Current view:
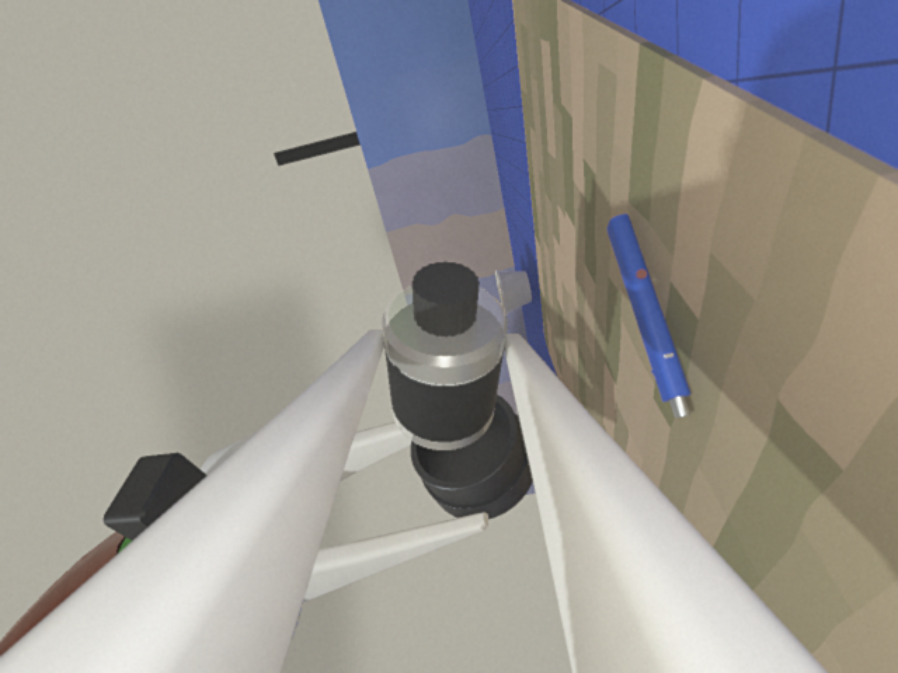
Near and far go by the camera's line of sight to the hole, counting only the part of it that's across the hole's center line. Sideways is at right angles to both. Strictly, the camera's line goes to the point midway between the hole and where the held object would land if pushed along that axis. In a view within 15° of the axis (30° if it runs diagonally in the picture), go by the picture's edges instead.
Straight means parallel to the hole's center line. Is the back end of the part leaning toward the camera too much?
Yes
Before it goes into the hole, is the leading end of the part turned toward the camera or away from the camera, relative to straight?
away
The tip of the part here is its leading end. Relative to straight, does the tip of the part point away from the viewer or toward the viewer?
away
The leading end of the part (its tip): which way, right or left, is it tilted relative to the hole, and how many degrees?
Left, 19°
